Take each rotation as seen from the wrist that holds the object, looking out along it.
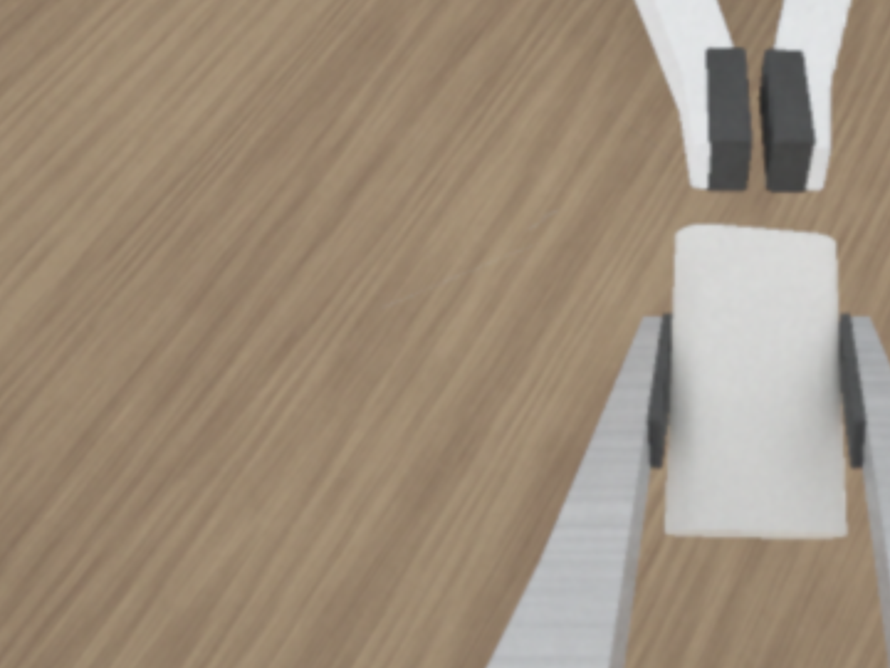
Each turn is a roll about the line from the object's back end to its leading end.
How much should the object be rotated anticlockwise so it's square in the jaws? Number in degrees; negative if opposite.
13

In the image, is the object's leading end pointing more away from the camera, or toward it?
Away
